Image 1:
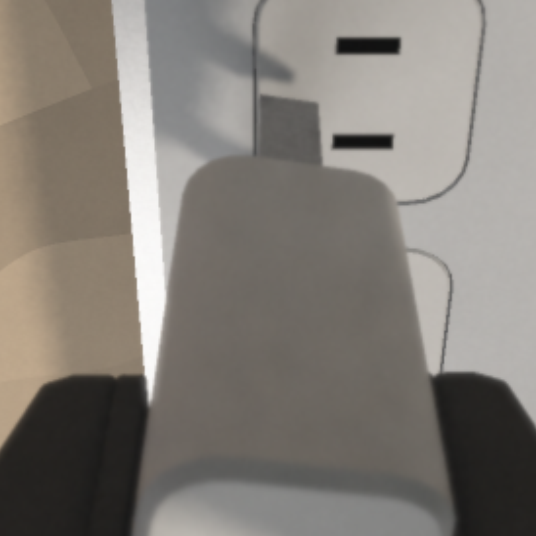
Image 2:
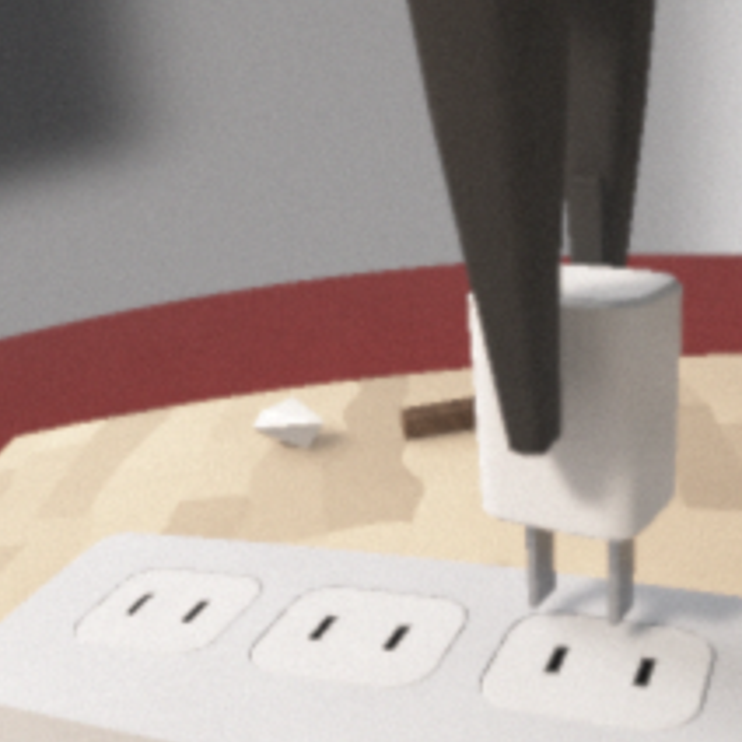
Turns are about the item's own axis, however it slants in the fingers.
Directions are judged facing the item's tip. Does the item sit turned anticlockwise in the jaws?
Yes
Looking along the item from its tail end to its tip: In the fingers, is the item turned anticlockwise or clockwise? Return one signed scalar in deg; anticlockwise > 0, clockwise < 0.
-10
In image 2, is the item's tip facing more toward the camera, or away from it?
Away
